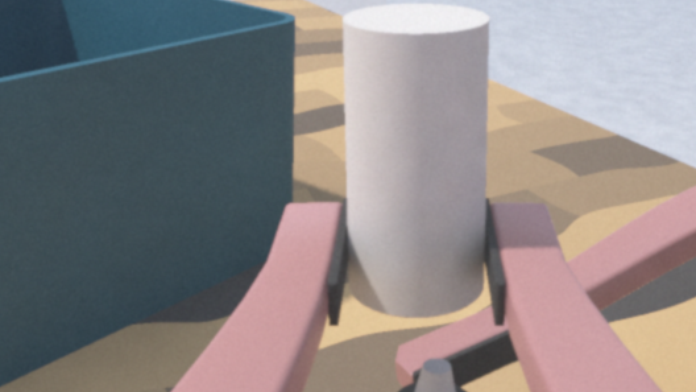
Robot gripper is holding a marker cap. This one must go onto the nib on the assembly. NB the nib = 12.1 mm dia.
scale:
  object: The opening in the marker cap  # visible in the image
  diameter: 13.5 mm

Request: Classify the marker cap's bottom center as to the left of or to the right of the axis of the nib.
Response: Left
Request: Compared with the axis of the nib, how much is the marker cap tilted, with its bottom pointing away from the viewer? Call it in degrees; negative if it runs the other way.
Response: -1
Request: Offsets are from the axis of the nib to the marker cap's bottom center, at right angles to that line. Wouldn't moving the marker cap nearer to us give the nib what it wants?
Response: Yes
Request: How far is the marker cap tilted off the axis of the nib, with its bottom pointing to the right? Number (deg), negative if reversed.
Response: 3
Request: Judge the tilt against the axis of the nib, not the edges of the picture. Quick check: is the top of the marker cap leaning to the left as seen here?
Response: Yes.
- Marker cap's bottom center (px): (416, 285)
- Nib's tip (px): (437, 365)
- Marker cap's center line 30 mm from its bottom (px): (416, 58)
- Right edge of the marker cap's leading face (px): (483, 286)
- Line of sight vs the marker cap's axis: 62°
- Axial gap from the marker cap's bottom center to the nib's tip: 10.3 mm
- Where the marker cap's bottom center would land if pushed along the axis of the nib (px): (412, 355)
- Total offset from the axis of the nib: 3.9 mm
